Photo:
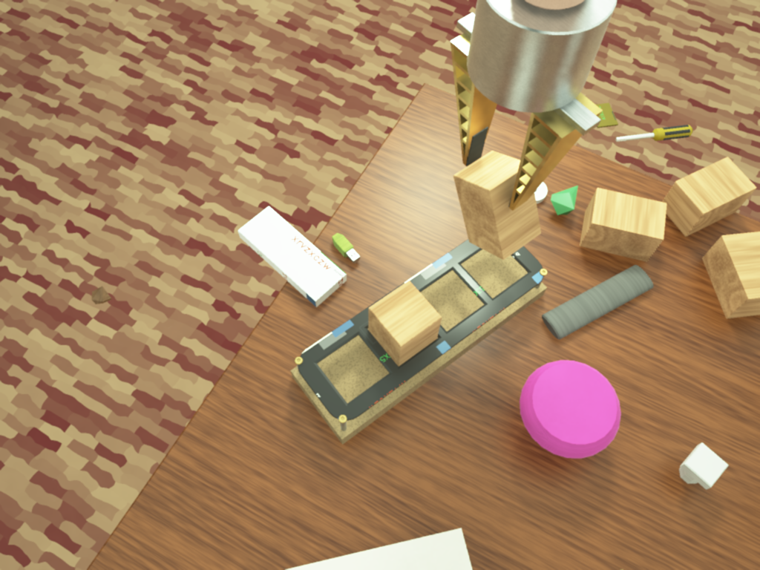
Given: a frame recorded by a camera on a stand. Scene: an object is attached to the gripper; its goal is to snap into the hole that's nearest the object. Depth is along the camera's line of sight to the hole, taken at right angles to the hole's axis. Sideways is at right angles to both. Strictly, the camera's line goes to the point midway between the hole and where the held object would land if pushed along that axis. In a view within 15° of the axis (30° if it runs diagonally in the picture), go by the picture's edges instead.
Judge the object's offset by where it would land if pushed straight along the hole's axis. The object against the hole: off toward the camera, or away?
toward the camera
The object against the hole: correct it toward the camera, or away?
away
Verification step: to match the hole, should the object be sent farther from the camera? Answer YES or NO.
YES
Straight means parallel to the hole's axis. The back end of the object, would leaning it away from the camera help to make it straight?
No
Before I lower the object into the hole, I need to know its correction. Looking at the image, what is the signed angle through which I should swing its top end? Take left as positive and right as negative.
-24°
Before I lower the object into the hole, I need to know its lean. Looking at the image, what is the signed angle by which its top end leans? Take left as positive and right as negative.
24°
